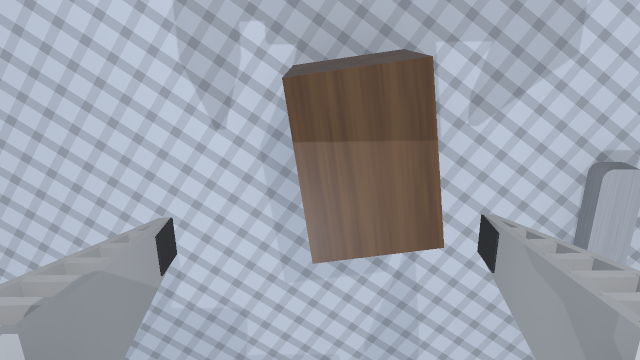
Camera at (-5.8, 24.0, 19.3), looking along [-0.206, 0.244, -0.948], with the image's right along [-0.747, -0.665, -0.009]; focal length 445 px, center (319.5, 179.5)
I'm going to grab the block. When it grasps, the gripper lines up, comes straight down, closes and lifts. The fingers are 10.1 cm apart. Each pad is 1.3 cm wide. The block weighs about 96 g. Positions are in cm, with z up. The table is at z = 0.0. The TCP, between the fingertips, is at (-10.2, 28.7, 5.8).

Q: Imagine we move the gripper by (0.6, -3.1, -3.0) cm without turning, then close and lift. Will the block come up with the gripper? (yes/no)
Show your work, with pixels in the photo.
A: Open fingertips: (237, 136) and (505, 132)
Their height above the table: 2.8 cm
Way in: clear.
The fingers overlap it by 2.5 cm from their tips.
Width at the pads: 4.7 cm
Once gripped, the pads press on it about 5° from head-on.
Weight: about 96 g
Center of mass: (361, 148), 0.6 cm horizontally from the middle of where it's gripped
The pads can hold that.
Answer: yes

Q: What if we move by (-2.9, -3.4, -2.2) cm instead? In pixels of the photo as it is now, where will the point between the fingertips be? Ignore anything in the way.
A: (444, 195)

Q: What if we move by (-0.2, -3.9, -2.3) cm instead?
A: (403, 136)

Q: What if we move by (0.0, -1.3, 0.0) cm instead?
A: (353, 207)

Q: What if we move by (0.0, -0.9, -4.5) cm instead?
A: (340, 173)

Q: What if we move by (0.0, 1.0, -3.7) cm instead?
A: (309, 212)

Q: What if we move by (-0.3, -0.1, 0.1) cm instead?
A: (333, 239)
